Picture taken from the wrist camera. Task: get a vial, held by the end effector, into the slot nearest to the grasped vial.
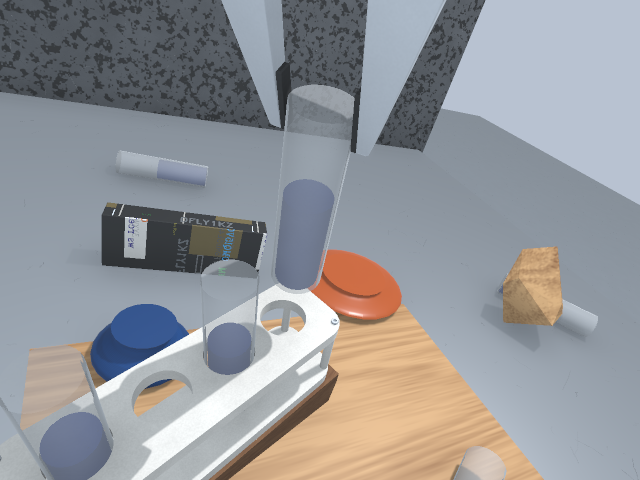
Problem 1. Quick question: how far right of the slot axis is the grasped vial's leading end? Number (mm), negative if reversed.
+3.4

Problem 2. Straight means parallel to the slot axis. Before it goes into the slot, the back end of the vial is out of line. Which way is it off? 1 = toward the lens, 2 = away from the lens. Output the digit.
1

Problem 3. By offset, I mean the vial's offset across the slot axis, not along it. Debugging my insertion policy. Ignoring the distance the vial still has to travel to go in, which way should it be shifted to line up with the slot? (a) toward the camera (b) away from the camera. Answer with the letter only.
b

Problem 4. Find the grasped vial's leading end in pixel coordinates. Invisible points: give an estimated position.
(295, 274)

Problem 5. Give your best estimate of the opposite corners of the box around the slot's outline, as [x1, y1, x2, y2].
[260, 299, 306, 336]

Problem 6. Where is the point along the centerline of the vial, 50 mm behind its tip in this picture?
(308, 199)

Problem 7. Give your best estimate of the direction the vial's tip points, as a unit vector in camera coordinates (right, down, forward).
[-0.14, 0.68, 0.72]

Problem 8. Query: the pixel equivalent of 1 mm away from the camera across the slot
1.4

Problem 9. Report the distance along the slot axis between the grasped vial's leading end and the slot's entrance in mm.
35.8 mm

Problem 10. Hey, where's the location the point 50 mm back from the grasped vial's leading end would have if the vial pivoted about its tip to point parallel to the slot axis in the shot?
(308, 188)
